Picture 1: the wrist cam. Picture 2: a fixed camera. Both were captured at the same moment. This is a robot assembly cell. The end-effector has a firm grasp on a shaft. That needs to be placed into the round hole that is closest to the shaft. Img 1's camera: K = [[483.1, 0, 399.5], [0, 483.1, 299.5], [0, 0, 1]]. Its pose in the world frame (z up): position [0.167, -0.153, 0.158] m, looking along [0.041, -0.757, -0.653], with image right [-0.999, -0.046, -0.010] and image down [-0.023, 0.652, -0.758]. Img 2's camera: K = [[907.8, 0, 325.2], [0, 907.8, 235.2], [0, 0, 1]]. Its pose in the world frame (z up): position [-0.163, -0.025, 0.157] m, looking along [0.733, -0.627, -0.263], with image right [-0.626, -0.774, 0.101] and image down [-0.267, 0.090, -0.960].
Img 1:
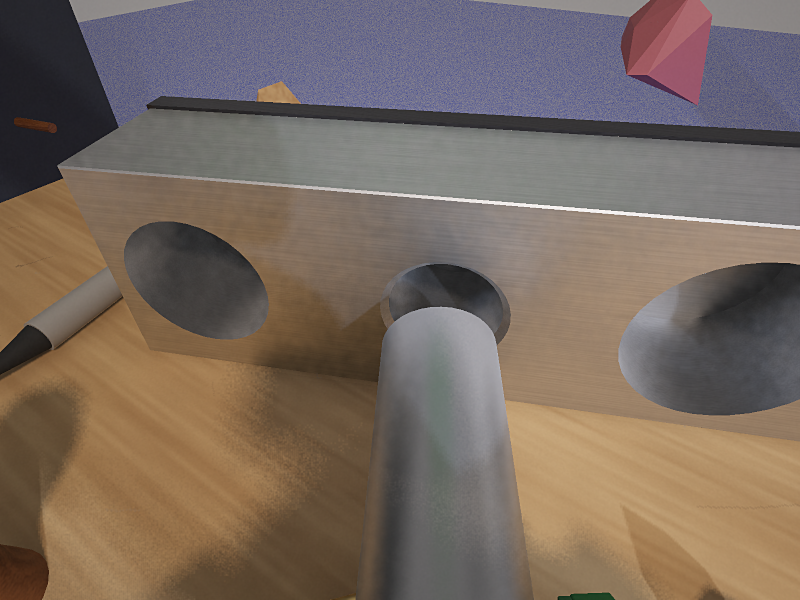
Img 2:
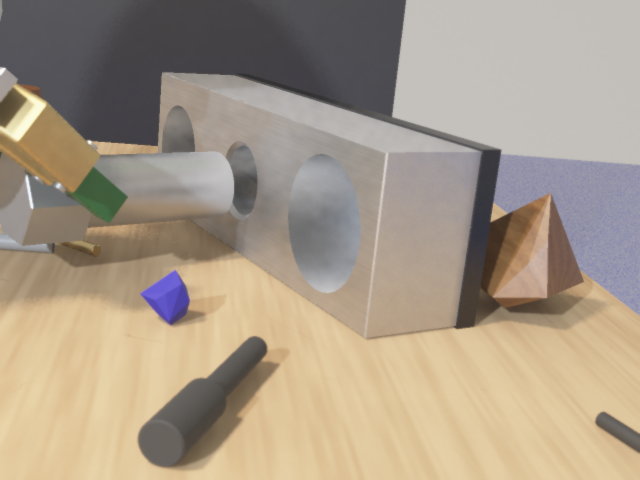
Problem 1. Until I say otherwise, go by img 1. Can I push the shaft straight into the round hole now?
No. Swing the shaft's tail end 8° left, pivoting on its leading end. Shift the shaft 1.5 mm toward the camera. Then slide it straight in.

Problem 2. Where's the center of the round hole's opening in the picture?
(443, 315)

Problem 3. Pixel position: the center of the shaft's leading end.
(438, 349)

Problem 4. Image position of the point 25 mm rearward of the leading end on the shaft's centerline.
(440, 435)

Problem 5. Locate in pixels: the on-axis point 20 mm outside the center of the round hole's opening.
(434, 371)

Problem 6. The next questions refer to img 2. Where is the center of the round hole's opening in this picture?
(239, 180)

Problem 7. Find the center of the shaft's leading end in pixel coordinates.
(215, 184)

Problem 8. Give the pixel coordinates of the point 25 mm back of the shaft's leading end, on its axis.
(164, 187)

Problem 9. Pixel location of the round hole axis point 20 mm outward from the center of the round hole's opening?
(197, 181)

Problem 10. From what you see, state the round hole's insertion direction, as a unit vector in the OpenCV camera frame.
[0.85, -0.05, 0.52]

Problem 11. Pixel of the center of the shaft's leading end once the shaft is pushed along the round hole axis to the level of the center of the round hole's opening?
(239, 183)

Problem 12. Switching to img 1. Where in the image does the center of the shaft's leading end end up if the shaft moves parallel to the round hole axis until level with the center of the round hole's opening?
(443, 319)
